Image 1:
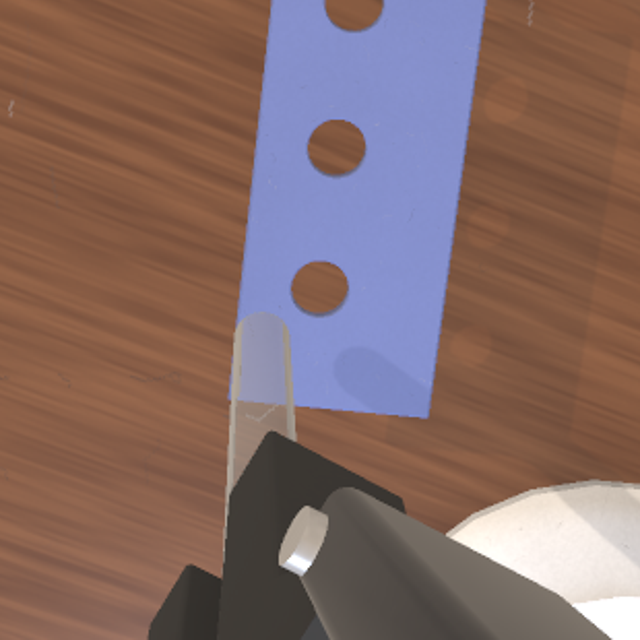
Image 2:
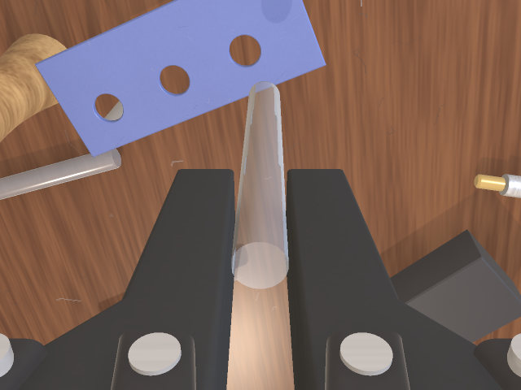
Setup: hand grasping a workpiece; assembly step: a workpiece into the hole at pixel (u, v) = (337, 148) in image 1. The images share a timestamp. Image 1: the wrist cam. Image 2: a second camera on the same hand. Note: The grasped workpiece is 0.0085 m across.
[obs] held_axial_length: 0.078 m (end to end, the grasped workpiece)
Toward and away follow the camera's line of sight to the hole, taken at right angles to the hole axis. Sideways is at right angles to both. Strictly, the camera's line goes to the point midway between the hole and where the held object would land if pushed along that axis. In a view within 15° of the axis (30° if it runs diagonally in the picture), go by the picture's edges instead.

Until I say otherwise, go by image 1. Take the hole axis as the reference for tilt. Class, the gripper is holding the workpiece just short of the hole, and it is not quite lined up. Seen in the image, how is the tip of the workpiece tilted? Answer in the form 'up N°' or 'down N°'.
up 2°
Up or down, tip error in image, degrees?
Up 2°
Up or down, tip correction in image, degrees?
Down 2°
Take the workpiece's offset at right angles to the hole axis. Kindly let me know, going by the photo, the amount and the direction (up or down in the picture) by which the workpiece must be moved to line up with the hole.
Up, 25.7 mm
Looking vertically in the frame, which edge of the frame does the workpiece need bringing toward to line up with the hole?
The top edge
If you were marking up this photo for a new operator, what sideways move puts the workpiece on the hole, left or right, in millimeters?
Right, 12.5 mm
